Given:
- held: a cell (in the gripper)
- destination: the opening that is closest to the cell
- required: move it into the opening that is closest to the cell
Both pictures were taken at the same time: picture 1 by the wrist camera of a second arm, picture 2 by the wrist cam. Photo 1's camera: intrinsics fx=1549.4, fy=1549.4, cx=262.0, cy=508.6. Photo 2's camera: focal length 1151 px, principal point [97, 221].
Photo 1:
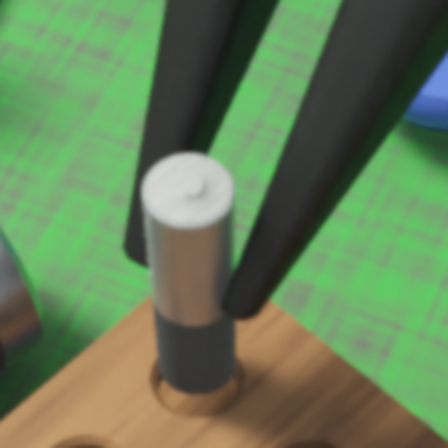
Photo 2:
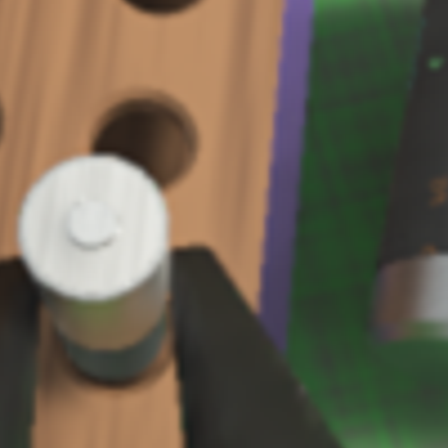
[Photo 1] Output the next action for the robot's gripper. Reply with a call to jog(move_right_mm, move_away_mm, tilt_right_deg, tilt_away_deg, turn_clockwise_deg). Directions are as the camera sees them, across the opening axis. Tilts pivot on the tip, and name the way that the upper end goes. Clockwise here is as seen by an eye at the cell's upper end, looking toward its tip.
jog(-0.1, 0.0, 0, 0, 0)
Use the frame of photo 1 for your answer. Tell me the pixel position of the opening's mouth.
[197, 377]
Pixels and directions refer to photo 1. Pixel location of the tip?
[197, 362]
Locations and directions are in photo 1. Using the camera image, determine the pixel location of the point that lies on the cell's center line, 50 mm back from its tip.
[189, 188]
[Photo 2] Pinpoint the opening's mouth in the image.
[115, 334]
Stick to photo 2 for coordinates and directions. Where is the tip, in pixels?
[113, 327]
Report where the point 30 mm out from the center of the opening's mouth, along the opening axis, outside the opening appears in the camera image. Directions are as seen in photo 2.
[105, 285]
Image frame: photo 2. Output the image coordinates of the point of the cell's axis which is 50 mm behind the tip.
[92, 225]
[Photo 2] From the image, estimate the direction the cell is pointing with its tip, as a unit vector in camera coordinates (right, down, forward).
[0.05, 0.28, 0.96]
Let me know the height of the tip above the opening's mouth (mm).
5.2 mm
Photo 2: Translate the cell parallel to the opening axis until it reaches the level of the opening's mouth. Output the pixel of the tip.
[115, 334]
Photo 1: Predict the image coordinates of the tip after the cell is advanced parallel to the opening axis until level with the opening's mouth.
[197, 377]
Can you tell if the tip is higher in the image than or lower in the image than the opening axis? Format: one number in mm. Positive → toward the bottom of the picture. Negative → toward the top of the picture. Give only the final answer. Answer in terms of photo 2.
0.0
